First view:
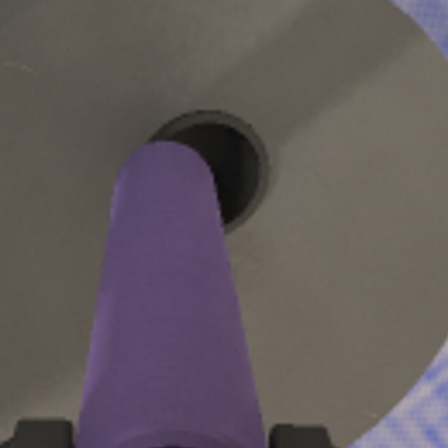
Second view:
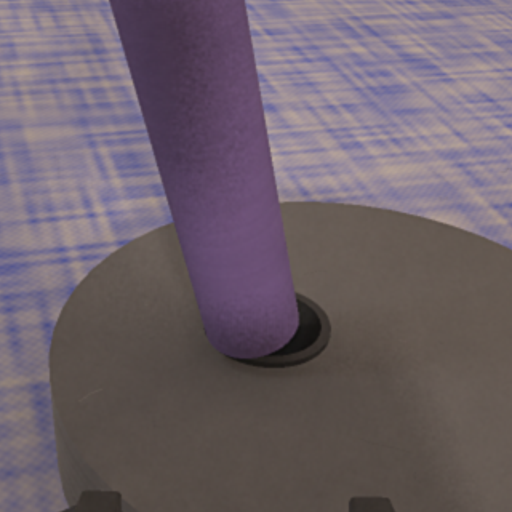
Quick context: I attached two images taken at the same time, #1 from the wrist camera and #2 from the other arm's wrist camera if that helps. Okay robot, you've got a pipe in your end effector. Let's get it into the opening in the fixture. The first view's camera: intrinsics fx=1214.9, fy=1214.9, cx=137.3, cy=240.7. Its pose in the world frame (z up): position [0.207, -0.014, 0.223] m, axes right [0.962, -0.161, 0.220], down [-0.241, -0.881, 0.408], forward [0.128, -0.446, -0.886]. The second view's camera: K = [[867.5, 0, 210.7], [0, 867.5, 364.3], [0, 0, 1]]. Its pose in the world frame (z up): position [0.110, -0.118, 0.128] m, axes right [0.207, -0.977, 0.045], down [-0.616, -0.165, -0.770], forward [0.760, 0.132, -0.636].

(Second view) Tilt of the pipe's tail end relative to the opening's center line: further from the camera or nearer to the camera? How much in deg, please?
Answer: Nearer, 11°

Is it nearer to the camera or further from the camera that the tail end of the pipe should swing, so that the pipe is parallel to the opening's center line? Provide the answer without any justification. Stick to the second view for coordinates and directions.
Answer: Further

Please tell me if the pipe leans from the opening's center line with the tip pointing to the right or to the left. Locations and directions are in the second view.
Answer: Right

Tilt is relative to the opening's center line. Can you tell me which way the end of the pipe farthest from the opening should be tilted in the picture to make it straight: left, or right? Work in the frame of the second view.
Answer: Right

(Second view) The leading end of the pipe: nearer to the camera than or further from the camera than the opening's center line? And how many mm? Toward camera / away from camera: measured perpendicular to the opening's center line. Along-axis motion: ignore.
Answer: Nearer, 8.3 mm

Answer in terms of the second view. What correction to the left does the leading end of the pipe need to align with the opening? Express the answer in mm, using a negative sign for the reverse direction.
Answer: -3.1
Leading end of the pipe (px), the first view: [164, 190]
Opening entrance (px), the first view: [203, 178]
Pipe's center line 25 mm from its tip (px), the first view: [165, 226]
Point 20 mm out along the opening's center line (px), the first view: [235, 221]
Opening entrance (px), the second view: [267, 322]
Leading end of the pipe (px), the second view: [251, 322]
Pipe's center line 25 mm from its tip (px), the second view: [228, 220]
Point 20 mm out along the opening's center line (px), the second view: [277, 235]
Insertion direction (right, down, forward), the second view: [-0.04, 0.77, 0.64]
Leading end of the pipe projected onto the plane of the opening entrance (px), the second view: [249, 346]
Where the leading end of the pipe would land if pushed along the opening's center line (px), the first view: [157, 178]

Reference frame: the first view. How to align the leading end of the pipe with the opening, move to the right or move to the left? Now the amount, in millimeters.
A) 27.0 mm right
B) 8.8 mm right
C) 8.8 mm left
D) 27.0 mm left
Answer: B

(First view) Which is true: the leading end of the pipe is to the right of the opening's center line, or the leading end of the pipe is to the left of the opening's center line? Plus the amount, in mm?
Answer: Left, 8.8 mm
